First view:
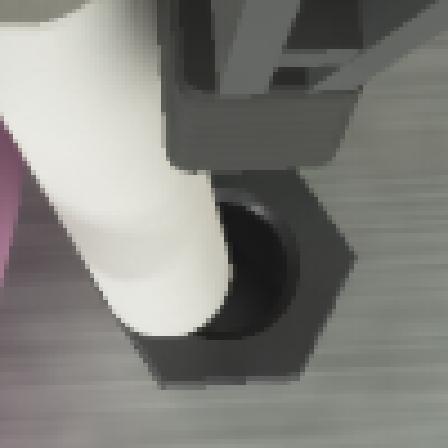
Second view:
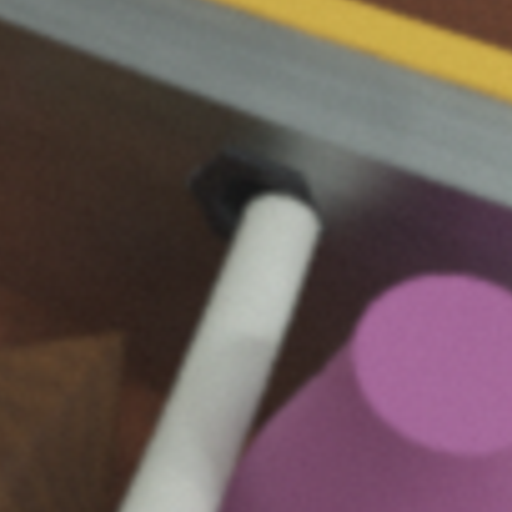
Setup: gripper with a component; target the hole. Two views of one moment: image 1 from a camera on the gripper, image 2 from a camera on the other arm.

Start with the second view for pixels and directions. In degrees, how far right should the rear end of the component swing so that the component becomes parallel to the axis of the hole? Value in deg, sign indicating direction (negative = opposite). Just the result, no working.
-6

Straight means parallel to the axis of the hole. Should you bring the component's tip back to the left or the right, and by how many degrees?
The right, 6°

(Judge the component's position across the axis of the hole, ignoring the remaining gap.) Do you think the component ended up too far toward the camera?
Yes

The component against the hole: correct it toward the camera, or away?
away

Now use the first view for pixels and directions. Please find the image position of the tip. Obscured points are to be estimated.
[165, 271]

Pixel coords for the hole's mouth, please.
[223, 263]

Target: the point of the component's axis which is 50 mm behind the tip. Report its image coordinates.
[119, 157]

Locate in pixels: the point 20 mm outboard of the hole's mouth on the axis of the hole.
[236, 224]

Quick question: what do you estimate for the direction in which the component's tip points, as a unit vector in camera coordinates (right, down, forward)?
[0.09, 0.32, 0.94]

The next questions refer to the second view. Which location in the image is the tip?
[282, 221]

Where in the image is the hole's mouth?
[253, 209]

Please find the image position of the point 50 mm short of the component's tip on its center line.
[195, 448]

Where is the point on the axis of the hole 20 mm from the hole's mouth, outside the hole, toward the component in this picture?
[208, 286]

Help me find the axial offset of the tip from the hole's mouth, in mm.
0.9 mm

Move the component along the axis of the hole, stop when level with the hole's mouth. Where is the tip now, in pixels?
[284, 218]

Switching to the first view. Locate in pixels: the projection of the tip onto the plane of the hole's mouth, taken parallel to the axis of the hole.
[164, 273]
